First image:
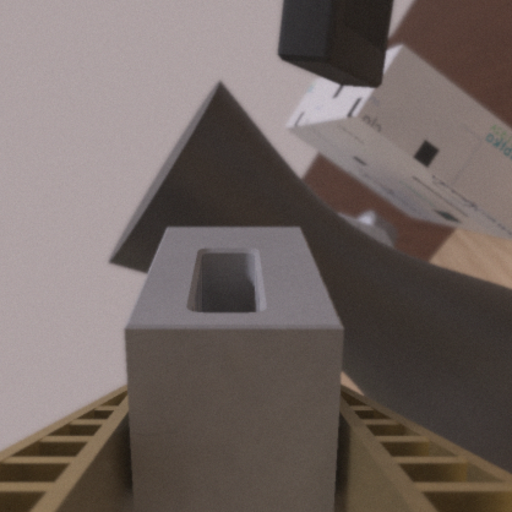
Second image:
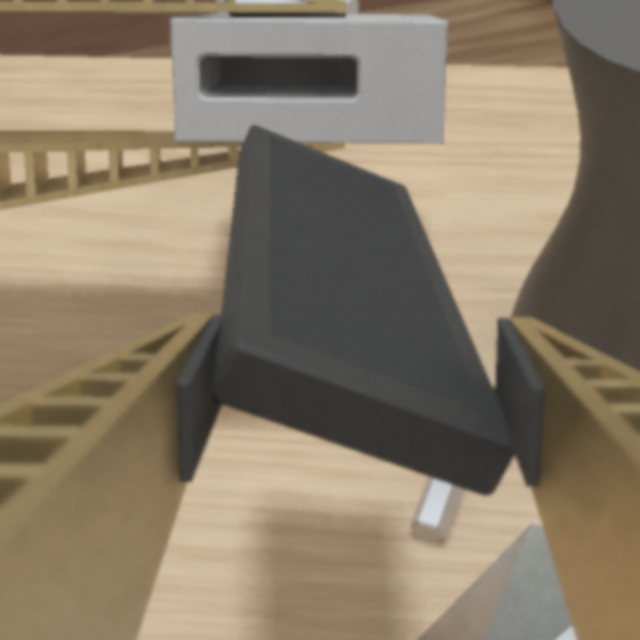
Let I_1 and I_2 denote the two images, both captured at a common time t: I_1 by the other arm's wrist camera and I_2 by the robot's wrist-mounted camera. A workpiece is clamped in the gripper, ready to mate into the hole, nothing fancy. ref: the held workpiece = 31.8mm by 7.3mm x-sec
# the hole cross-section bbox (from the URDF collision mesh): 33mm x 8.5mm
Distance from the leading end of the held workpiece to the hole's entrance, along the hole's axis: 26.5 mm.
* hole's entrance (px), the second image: (278, 77)
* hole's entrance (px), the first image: (227, 275)
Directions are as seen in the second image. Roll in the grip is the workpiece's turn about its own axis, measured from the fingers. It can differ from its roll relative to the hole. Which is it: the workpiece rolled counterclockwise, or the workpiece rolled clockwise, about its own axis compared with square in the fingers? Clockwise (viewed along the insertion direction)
clockwise
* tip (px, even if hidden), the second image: (323, 172)
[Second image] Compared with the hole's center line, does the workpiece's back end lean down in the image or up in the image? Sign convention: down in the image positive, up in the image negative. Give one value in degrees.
6
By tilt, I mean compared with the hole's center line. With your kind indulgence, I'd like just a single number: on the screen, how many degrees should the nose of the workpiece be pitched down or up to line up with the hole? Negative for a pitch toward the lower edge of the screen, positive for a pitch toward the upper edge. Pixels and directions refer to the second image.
-6°
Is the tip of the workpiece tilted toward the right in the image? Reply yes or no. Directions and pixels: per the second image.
no
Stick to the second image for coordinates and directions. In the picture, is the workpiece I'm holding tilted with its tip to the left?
Yes
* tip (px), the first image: (335, 76)
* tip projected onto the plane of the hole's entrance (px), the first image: (326, 257)
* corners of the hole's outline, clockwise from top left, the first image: (202, 248), (254, 248), (261, 310), (191, 310)
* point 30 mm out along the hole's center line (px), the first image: (226, 47)
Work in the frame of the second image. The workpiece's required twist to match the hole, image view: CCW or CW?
CCW
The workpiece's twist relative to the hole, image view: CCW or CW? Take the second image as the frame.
CW
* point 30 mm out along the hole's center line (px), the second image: (265, 90)
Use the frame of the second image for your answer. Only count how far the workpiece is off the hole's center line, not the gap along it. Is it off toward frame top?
No
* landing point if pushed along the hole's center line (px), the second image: (328, 152)
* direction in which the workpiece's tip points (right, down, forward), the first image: [-0.10, 0.96, 0.27]
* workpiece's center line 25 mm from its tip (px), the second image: (330, 211)
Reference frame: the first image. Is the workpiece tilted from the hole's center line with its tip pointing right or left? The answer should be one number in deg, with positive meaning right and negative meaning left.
-6
